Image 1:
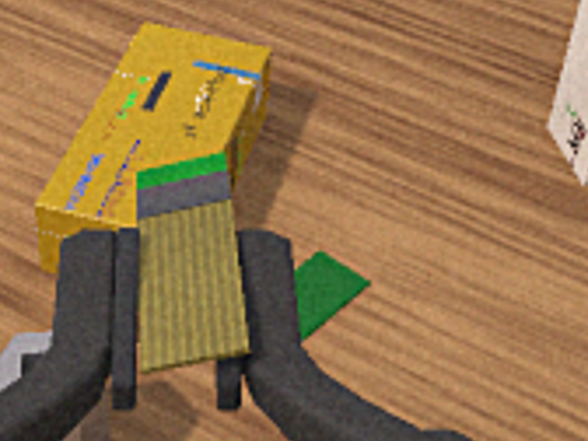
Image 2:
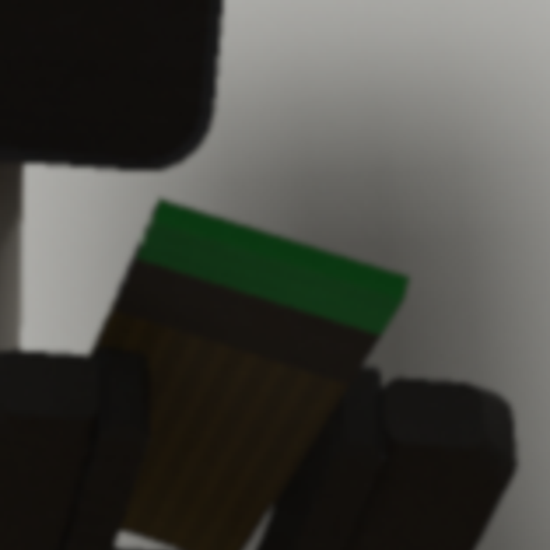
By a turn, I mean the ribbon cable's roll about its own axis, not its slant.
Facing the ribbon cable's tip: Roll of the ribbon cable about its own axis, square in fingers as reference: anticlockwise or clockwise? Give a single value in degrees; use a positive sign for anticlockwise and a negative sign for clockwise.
-14
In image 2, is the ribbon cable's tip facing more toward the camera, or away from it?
Toward
